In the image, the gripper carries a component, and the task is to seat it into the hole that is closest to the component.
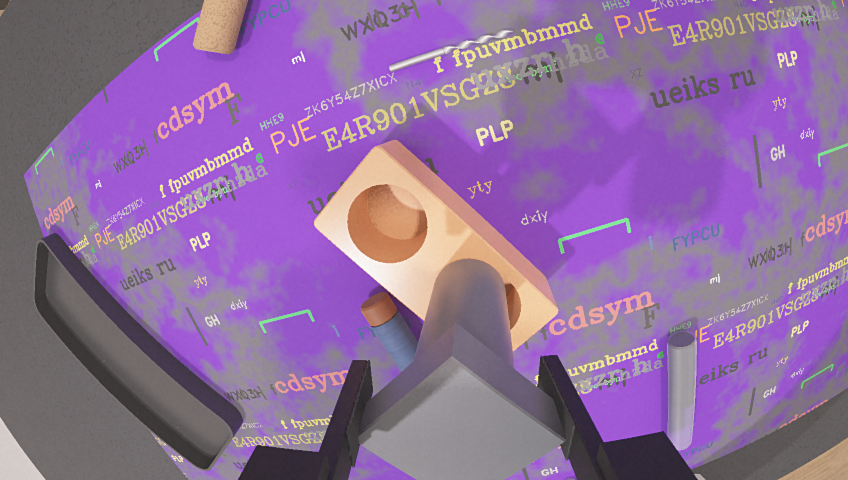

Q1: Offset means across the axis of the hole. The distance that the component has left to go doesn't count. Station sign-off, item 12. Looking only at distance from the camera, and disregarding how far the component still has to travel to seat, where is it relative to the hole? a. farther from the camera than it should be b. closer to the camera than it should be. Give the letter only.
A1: b
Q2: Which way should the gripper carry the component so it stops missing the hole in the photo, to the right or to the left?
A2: It should carry it to the right.
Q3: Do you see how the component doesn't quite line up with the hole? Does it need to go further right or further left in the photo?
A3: It needs to go further right.
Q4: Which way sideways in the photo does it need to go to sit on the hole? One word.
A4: right
